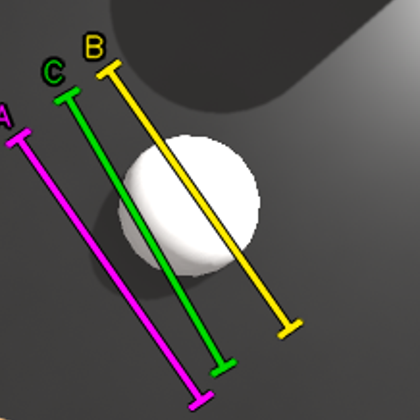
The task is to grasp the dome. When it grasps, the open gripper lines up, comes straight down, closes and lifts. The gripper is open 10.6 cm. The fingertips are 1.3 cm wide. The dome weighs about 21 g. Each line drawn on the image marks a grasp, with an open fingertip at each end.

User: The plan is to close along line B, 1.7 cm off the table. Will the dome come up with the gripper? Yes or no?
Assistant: No
